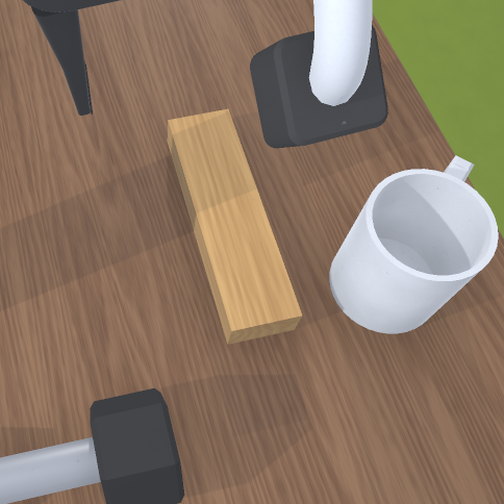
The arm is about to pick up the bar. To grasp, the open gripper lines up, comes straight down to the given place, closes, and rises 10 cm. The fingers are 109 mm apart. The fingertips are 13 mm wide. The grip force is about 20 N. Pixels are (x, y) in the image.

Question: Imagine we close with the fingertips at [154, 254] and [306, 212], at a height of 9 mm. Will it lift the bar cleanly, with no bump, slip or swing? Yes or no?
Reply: Yes
